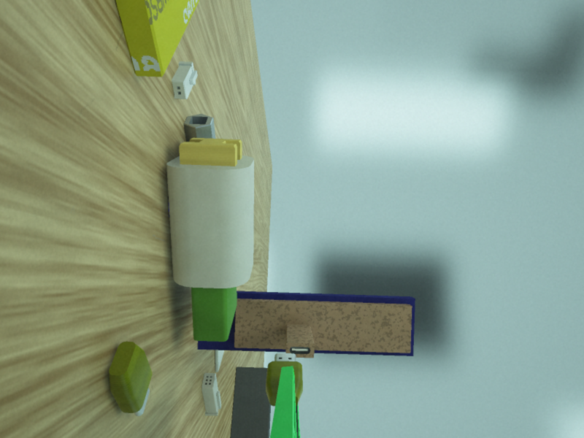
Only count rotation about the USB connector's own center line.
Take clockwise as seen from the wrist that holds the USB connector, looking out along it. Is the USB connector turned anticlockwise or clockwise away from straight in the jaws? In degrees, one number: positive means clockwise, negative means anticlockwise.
8

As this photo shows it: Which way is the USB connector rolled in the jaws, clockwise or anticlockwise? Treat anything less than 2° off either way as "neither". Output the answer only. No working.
Clockwise

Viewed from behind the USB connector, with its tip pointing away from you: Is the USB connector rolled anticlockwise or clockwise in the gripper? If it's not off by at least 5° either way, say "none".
Clockwise

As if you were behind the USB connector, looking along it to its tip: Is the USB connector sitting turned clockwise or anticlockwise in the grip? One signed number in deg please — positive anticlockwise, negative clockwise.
-8
